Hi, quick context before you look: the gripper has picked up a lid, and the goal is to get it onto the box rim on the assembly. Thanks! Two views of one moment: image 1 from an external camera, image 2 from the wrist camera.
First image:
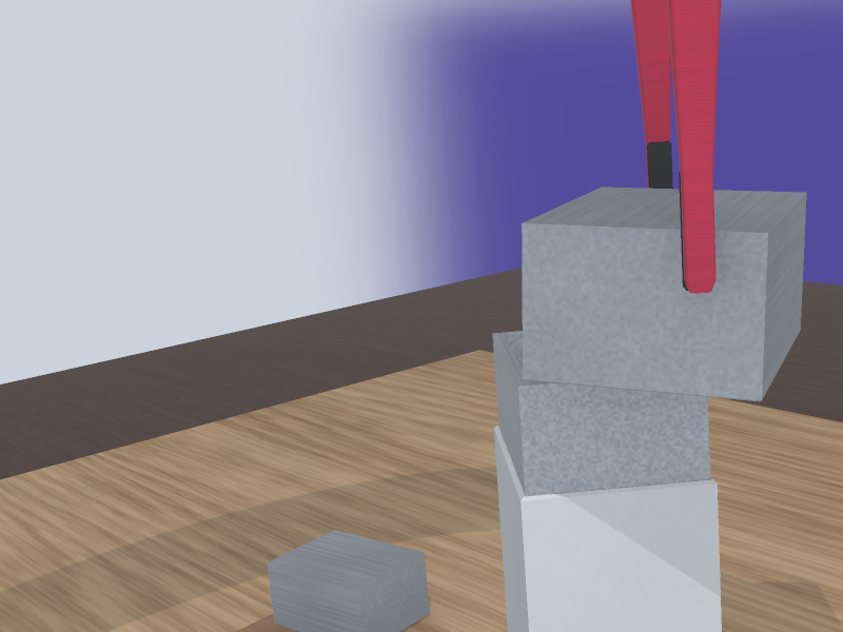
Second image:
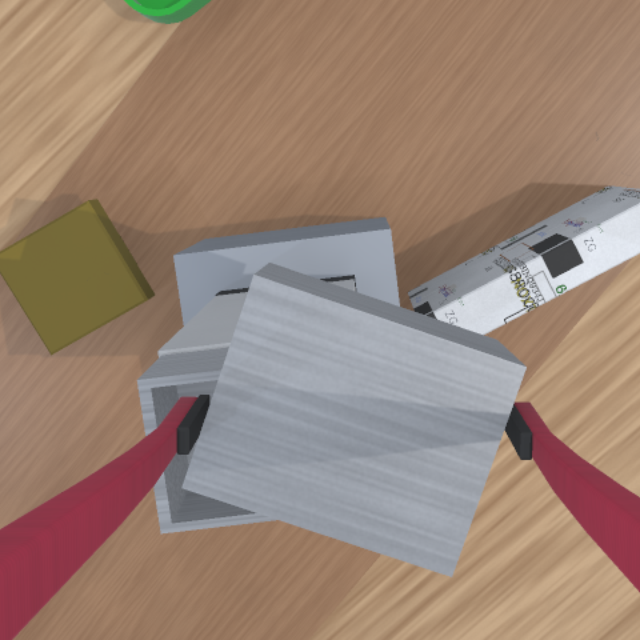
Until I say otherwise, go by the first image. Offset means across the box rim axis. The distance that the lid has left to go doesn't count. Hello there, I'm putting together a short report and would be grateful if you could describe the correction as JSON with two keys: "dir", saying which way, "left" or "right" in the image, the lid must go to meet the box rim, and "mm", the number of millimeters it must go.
{"dir": "left", "mm": 15.2}

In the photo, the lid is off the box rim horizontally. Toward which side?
The right side

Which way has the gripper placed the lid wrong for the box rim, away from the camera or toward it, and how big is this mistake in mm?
Toward the camera, 20.9 mm.

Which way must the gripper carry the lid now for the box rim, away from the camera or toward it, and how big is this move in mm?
Away from the camera, 20.9 mm.

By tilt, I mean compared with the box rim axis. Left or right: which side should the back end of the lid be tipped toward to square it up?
Left

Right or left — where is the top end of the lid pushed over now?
It is pushed over to the right.

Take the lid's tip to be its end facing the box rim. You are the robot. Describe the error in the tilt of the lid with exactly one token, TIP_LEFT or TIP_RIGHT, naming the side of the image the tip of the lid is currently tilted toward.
TIP_LEFT
